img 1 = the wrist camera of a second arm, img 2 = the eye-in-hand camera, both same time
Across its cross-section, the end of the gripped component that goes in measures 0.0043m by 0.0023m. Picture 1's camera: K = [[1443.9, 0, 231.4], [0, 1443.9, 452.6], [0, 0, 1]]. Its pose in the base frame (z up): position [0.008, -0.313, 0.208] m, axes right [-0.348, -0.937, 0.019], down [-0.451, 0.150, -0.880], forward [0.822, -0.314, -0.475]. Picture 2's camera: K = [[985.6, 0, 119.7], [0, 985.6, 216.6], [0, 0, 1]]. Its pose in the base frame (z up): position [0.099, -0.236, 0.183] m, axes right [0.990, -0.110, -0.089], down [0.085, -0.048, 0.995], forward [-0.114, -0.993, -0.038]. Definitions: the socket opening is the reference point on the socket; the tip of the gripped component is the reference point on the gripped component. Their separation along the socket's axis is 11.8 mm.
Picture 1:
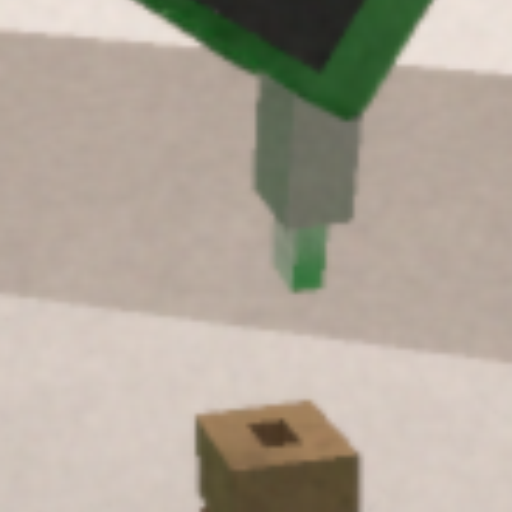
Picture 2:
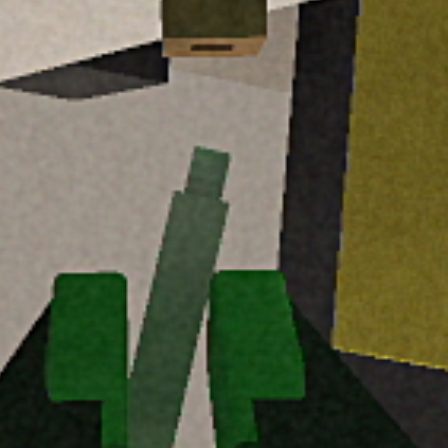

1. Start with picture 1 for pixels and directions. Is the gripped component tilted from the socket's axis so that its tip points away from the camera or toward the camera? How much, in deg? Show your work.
If it were straight, the gripped component would be seen about 74° from end-on
It's seen about 60° from end-on
Its rear end leans 74 - 60 = 14° toward the camera, so its tip points away from the camera
Answer: Away, 14°
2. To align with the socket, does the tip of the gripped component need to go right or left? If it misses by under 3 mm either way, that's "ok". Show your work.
Tip at (296, 276), socket at (274, 433)
Gap along the axis ≈ 11.8 mm
Pushed straight in, it lands at (298, 430)
Its miss has a component of 24.8 px right
Scale that way ≈ 13.53 px/mm
Offset = 24.8 / 13.53 = 1.8 mm
Answer: ok
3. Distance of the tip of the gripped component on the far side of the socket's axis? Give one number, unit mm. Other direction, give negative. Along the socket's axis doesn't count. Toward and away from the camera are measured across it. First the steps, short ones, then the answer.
Picture 1: tip at (296, 276), socket at (274, 433)
Picture 2: tip at (213, 151), socket at (212, 47)
Let g be the gap along the axis, d the offset away from picture 1's camera, and s the offset to the right in picture 1
s ≈ 1.8 mm
In picture 1 it looks 11.1 mm out along the axis: 0.93 g + 0.38 d = 11.1
In picture 2 it looks -0.2 mm across the axis (right is positive): 0.93 d - 0.36 s = -0.2
Solving: g = 11.7 mm, d = 0.5 mm
Answer: 0.5
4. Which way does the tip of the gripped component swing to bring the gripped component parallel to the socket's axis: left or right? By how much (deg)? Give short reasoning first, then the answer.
Tip at (296, 276)
10 mm back along its center line: (305, 145)
If it were straight, that would be at (294, 134)
The difference has a component of 10.7 px right
At about 14.83 px/mm, that's 10.7 / 14.83 = 0.7 mm
Its rear end leans asin(0.7 / 10) = 4° that way, so its tip points left
Answer: Right, 4°
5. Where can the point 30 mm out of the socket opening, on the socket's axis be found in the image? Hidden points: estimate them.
(264, 11)
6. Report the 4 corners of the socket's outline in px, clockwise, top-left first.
(246, 424), (283, 419), (303, 443), (264, 448)
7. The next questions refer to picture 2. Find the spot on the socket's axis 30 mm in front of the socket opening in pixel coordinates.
(217, 308)
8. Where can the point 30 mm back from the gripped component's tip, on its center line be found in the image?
(153, 403)
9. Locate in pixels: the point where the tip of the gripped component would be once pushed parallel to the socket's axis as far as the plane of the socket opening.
(211, 51)
